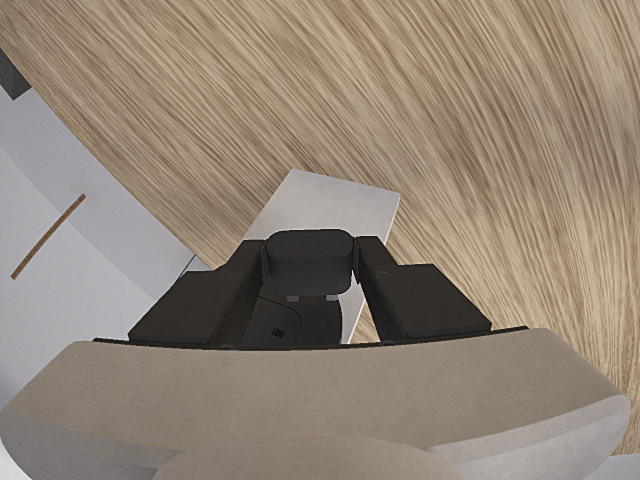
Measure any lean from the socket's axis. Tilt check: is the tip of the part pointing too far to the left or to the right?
left
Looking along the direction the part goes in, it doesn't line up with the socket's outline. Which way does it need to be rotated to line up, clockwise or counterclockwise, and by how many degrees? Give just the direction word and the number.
clockwise 24
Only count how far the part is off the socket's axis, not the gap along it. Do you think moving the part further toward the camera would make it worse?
No
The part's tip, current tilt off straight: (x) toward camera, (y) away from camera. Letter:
x
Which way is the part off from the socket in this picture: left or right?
right
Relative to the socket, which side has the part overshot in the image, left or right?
Right
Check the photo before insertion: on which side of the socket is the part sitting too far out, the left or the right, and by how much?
The right, 33 mm
